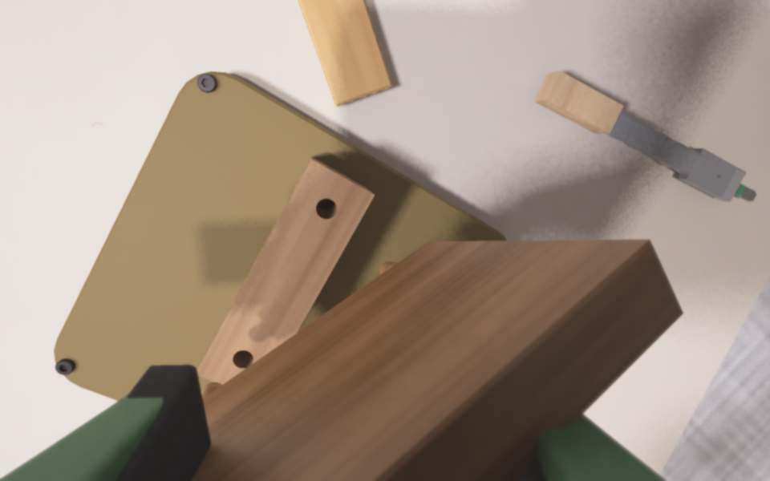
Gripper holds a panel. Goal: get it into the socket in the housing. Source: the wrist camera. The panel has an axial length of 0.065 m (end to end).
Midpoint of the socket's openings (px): (283, 285)
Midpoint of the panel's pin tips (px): (306, 327)
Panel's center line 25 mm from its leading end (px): (335, 354)
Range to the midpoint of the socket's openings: 11.4 cm
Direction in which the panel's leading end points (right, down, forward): [-0.36, 0.01, 0.93]
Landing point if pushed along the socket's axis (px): (307, 299)
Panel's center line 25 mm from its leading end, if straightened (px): (305, 389)

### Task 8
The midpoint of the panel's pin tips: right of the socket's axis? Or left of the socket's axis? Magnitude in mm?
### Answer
6.2 mm right

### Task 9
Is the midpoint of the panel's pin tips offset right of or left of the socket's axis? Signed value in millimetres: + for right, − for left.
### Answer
6.2

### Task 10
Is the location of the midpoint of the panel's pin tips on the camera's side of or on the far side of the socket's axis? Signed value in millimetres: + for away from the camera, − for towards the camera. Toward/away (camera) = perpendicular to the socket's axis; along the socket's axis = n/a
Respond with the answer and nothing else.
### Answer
3.2

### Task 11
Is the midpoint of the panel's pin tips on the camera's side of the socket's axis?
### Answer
No

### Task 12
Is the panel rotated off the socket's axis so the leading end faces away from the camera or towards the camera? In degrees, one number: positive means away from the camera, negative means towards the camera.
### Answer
14

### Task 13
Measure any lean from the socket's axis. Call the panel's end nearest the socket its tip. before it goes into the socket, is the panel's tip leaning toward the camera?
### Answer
no

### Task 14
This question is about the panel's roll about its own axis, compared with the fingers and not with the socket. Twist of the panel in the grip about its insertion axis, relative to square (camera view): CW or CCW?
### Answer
CCW

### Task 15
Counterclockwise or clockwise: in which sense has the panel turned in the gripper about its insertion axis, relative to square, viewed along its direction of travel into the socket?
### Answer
Counterclockwise

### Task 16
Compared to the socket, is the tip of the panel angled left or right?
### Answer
Left.

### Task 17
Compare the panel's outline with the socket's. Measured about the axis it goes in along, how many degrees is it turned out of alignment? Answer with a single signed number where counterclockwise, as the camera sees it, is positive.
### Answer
-31 degrees

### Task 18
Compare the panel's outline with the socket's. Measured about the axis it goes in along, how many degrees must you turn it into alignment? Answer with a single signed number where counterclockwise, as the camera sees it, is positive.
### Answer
+31 degrees
